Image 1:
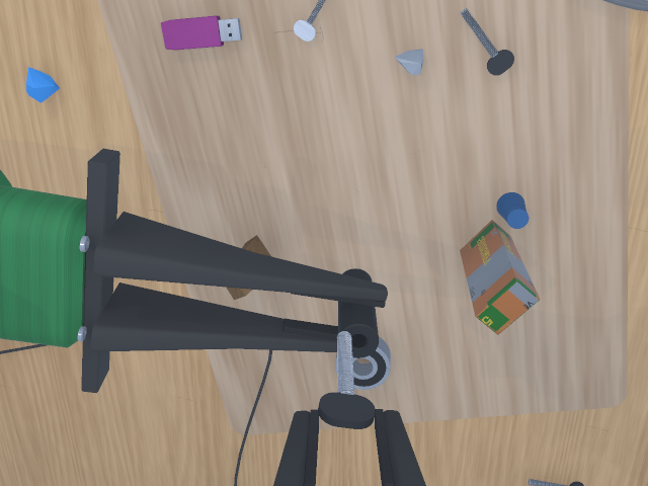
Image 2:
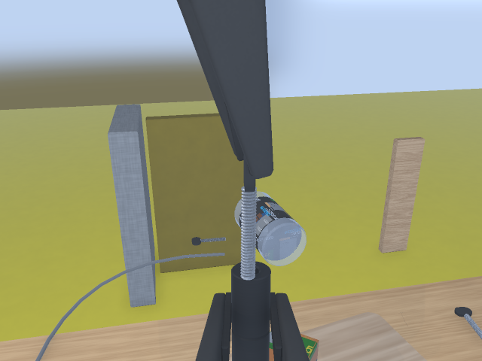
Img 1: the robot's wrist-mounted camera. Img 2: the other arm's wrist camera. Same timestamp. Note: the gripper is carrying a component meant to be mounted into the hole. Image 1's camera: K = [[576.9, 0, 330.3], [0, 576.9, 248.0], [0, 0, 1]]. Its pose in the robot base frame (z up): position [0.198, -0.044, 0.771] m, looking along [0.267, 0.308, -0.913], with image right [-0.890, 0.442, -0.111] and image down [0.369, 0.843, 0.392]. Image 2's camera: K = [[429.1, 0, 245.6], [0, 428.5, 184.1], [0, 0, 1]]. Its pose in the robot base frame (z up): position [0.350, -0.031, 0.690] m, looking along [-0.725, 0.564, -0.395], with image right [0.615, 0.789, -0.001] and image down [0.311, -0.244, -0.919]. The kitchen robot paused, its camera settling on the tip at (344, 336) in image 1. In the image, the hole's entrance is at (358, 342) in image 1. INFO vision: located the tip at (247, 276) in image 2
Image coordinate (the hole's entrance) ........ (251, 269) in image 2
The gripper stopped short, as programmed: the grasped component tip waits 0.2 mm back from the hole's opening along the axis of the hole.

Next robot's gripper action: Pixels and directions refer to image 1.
Move the component 4.7 mm right and 2.3 mm to the far side. Then push it straight in.
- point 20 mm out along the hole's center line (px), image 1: (360, 378)
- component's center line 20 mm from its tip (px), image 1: (345, 374)
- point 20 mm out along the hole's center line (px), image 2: (251, 215)
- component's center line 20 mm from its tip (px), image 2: (248, 220)
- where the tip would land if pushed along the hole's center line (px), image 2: (247, 277)
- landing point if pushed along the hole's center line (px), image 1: (344, 336)

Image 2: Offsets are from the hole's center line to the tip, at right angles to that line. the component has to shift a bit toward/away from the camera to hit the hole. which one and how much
away, 5.2 mm

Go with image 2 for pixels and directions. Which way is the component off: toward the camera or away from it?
Toward the camera, 5.2 mm.
